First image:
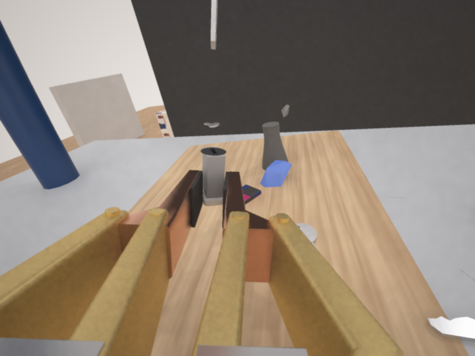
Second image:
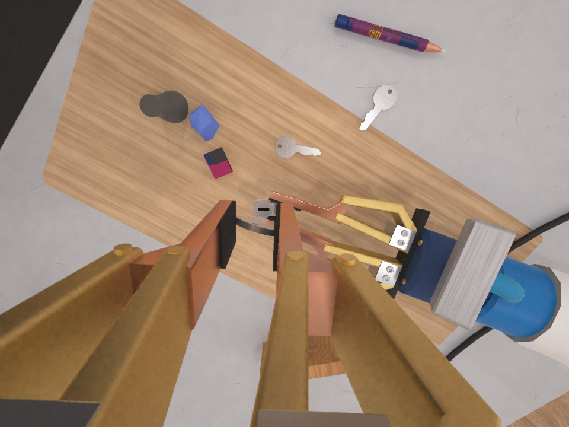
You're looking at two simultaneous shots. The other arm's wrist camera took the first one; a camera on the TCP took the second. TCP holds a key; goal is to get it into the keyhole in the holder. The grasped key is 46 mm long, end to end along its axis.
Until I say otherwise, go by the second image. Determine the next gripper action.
Turn the key 16 degrees counterclockwise, as seen from its tail end. Shift the key 1.6 mm left and 2.1 mm up in the image. Then slide it straight in.
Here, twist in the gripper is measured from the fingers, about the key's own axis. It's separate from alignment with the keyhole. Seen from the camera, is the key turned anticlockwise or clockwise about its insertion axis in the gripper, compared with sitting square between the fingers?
Clockwise
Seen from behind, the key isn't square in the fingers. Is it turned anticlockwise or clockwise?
clockwise
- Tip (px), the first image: [213, 49]
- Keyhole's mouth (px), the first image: [213, 151]
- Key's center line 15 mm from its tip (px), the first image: [214, 11]
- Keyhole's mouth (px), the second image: [263, 209]
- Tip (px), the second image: [261, 218]
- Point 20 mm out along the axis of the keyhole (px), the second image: [262, 211]
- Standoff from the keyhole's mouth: 51.5 mm
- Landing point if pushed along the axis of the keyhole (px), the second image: [265, 211]
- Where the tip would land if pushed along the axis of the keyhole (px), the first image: [210, 152]
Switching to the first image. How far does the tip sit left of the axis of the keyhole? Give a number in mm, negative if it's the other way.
+1.6
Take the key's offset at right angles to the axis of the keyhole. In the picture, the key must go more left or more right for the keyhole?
More right
